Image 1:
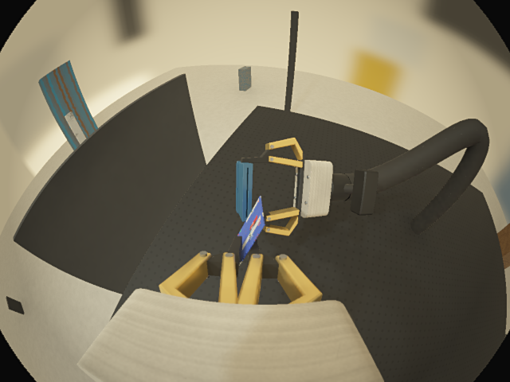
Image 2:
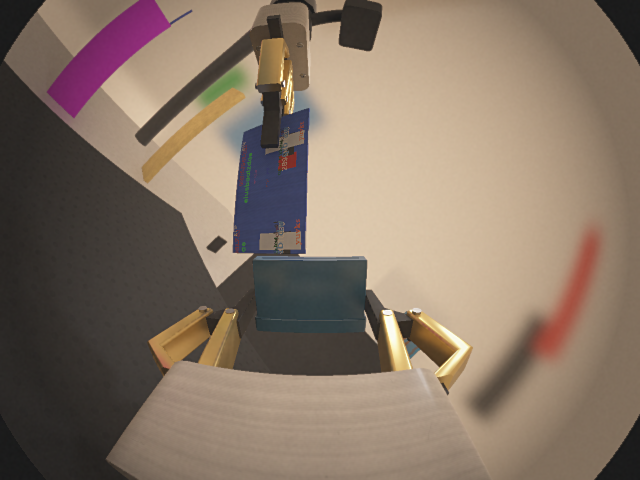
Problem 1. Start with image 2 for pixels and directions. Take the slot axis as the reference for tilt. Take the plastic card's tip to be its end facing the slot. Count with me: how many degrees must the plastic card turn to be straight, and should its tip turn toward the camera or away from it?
13 degrees, away from the camera.
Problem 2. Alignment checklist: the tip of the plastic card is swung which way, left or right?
left
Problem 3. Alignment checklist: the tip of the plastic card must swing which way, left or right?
right
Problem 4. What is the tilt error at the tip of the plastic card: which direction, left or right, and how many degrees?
Left, 3°
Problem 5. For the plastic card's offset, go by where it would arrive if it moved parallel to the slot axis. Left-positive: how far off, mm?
25.4 mm
